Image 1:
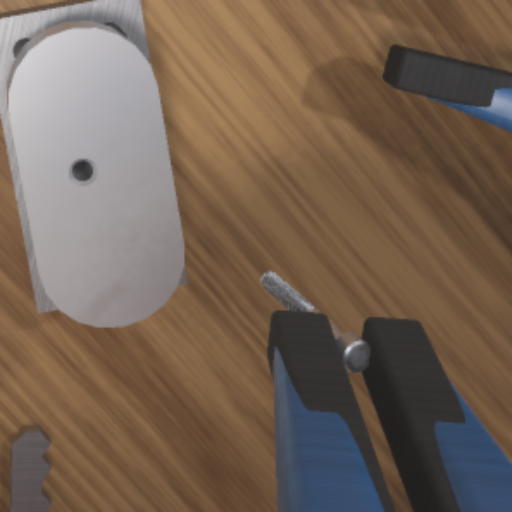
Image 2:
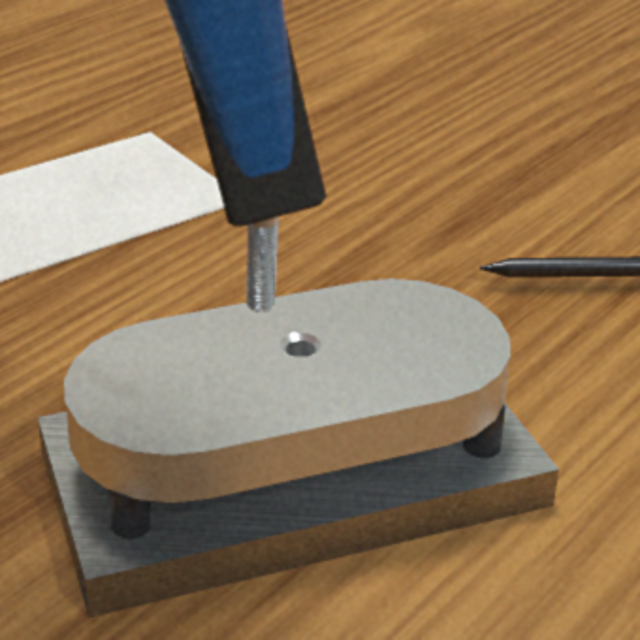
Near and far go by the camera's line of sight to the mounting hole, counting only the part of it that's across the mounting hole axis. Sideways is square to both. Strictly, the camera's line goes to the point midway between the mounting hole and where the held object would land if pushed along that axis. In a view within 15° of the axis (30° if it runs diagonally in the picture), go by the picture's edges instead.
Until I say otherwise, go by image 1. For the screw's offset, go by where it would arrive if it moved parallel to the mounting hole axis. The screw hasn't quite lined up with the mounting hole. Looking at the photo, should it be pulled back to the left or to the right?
It should be pulled back to the left.

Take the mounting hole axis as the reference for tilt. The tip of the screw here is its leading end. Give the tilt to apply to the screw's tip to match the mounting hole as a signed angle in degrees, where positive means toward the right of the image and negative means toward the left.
+10.3°

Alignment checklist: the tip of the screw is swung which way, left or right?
left

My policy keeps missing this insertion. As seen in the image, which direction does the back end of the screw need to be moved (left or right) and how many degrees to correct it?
Left, 10.3 degrees

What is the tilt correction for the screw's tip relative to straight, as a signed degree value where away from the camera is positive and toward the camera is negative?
+6.5°

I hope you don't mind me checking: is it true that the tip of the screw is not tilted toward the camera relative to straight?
No

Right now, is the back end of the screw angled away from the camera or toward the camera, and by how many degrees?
Away from the camera, 6.5 degrees

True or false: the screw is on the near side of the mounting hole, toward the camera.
False

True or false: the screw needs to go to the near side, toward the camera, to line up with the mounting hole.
True
